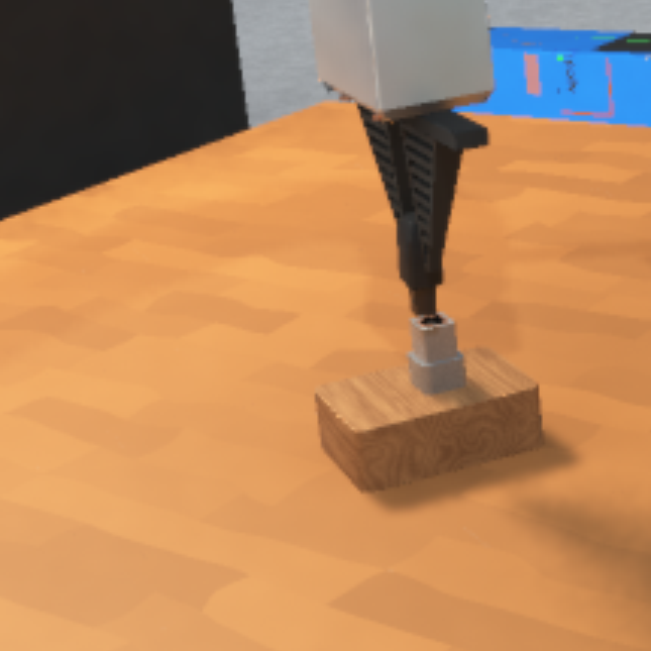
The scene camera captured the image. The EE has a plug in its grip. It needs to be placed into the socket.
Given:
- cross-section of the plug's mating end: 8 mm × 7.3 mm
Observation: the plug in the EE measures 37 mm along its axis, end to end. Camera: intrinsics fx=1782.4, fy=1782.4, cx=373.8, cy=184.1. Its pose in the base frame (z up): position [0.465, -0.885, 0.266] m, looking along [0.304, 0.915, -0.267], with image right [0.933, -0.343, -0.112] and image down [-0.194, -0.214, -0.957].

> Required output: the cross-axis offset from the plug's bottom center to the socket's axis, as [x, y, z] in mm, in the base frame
[6.9, 11.2, 0.0]
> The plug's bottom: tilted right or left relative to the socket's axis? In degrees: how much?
Left, 3°
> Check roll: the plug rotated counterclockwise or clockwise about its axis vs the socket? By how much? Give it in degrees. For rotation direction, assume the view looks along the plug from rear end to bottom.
Can't tell exactly from this view: somewhere between 13° clockwise and 49° counterclockwise. I'd look again from closer, or from another side.
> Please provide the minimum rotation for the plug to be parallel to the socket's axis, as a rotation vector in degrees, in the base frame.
[-8, 0, 0]
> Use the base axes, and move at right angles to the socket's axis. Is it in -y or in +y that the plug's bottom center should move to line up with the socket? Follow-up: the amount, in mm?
Can't tell exactly from this view: somewhere between 7 mm +y and 17 mm +y. I'd look again from closer, or from another side.
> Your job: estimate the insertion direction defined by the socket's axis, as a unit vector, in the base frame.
[0.00, 0.00, -1.00]
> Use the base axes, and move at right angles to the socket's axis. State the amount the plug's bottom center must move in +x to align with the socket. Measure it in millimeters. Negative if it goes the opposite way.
7
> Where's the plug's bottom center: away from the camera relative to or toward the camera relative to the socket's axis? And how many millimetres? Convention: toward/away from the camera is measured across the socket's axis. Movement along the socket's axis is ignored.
Hard to tell from this view: probably between 19 mm toward and 5 mm toward. I'd look again from closer, or from another side.
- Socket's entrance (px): [431, 321]
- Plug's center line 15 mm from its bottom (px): [420, 273]
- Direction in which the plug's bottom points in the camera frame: [0.06, 0.92, 0.39]
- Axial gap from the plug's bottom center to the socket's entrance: 8 mm
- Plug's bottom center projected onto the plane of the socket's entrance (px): [425, 334]
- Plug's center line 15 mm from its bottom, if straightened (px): [418, 271]
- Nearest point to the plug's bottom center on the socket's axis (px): [429, 298]
